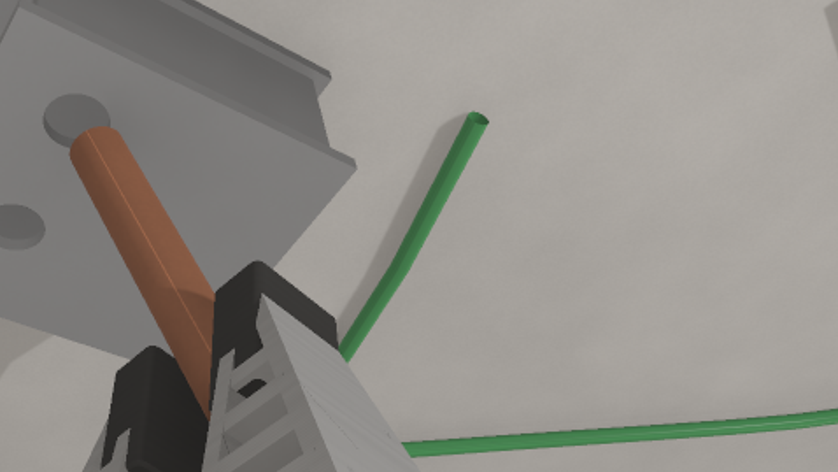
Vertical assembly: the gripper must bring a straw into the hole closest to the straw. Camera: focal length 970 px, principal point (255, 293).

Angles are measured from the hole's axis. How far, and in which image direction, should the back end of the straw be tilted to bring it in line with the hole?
20° to the left

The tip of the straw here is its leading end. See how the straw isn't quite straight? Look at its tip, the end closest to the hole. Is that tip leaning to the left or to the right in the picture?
Left

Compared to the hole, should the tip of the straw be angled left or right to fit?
Right.

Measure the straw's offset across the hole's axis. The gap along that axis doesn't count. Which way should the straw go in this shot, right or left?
It should go left.

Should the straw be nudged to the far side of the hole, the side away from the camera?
No

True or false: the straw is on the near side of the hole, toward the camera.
False
